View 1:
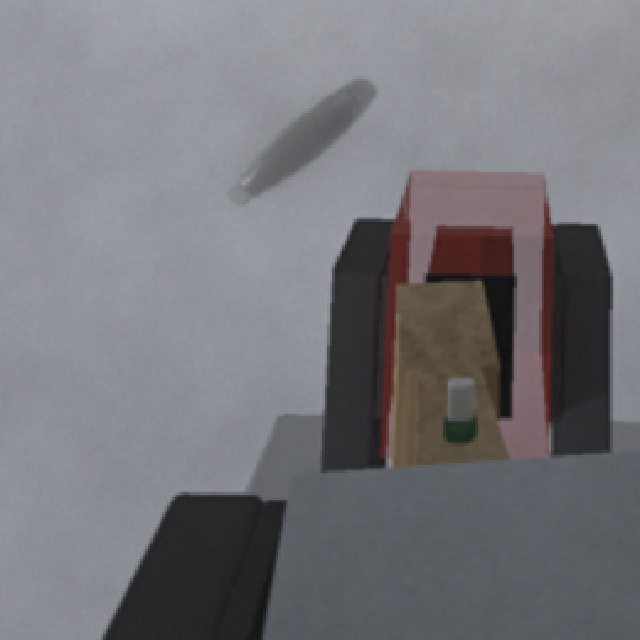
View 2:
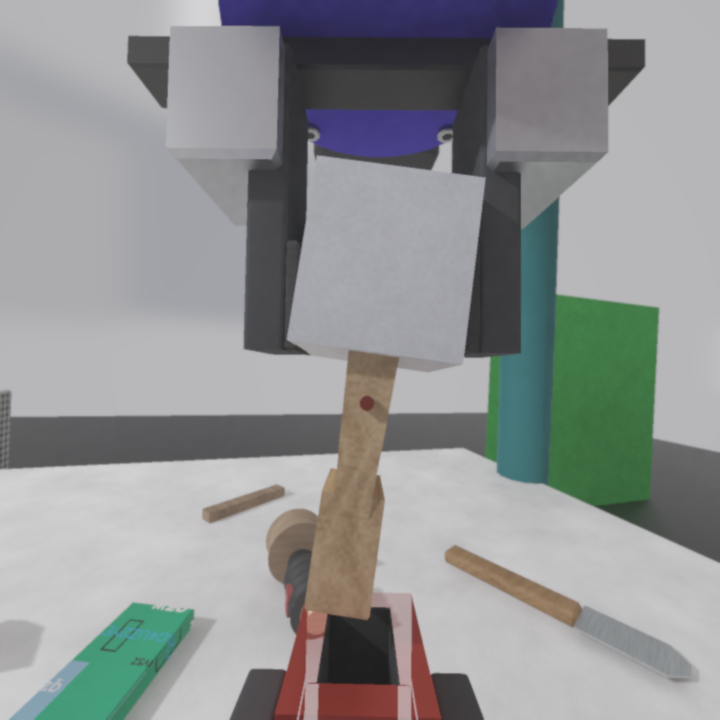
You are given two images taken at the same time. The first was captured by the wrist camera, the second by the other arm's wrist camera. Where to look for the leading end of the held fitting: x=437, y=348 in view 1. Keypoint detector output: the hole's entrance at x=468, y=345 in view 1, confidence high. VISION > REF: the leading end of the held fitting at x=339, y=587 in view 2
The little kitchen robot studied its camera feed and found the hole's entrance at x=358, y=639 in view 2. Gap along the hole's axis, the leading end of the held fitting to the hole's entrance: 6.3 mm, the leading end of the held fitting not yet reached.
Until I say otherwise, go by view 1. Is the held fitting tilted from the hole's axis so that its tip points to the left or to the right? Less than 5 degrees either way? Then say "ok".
left
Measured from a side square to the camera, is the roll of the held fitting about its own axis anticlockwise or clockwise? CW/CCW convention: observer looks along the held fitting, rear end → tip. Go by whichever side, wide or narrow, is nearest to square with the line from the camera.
clockwise
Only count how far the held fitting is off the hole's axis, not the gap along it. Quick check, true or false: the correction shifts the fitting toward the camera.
False
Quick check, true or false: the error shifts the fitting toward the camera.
True
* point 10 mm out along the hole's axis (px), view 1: x=464, y=395
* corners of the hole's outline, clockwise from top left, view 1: x=427, y=275, x=514, y=277, x=510, y=417, x=421, y=415
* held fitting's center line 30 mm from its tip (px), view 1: x=454, y=554
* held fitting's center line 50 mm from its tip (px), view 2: x=380, y=302
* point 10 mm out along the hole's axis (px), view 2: x=359, y=574
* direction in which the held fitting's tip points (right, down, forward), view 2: [-0.14, 0.99, -0.08]
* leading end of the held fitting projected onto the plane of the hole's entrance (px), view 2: x=338, y=626
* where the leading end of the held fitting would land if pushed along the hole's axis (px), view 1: x=441, y=319
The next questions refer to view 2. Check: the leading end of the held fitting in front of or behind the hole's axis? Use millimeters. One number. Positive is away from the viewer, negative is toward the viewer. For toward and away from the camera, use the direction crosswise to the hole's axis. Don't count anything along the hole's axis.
3.0
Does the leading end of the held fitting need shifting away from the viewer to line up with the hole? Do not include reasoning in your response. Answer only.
no
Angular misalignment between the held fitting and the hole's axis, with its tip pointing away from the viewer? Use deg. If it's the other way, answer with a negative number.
0
